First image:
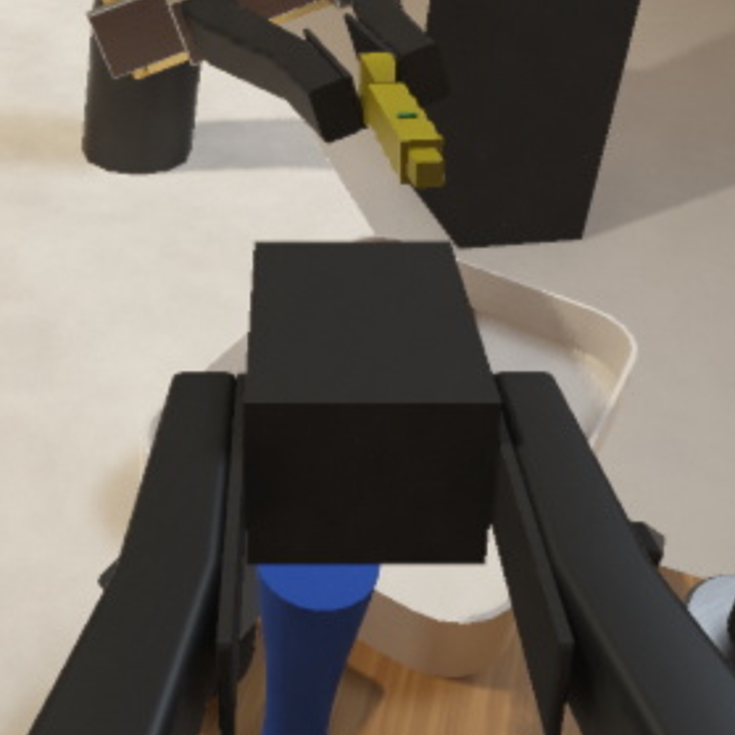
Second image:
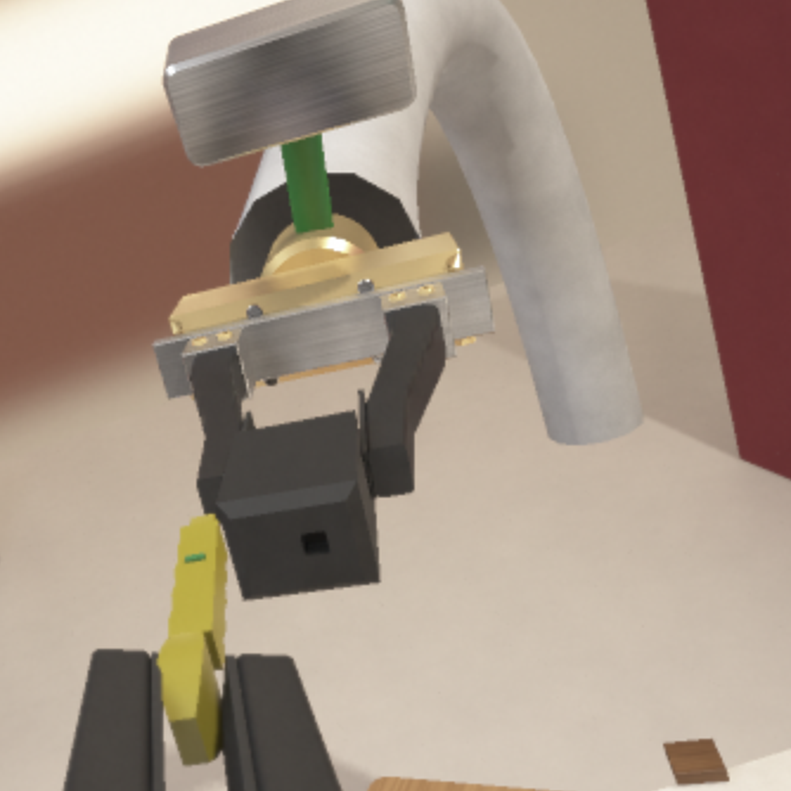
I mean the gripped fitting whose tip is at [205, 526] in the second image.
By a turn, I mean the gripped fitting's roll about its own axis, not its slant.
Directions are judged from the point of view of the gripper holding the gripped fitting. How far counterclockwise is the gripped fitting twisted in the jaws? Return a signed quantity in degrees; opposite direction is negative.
18
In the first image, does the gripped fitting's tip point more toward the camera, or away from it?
toward
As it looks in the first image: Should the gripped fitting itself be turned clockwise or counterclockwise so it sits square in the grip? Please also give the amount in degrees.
18 deg counterclockwise
